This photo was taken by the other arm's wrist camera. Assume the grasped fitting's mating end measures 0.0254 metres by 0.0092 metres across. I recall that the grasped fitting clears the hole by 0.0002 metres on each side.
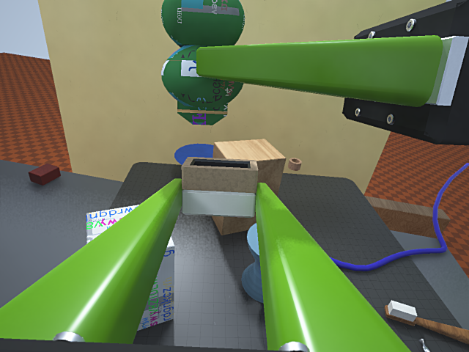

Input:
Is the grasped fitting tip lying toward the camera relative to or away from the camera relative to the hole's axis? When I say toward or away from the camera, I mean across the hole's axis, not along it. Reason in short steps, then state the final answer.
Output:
Tip at (202, 124), hole at (220, 163)
Gap along the axis ≈ 14.7 mm
Pushed straight in, it lands at (202, 151)
Its miss has a component of 11.5 px away from the camera
Scale that way ≈ 0.49 px/mm
Offset = 11.5 / 0.49 = 23.5 mm
=> Away
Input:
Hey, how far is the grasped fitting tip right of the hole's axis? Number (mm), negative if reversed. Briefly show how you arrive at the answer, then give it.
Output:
Tip at (202, 124), hole at (220, 163)
Gap along the axis ≈ 14.7 mm
Pushed straight in, it lands at (202, 151)
Its miss has a component of 18.7 px left
Scale that way ≈ 1.96 px/mm
Offset = 18.7 / 1.96 = 9.5 mm
=> -9.5
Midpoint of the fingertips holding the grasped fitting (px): (199, 64)
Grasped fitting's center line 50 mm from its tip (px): (204, 20)
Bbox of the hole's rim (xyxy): [192, 159, 248, 167]
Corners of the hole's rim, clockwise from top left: (195, 159), (247, 161), (248, 167), (192, 164)
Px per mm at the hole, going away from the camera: 0.6
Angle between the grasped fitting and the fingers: 90 deg
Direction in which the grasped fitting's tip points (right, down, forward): [-0.05, 0.95, 0.30]
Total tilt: 0 deg
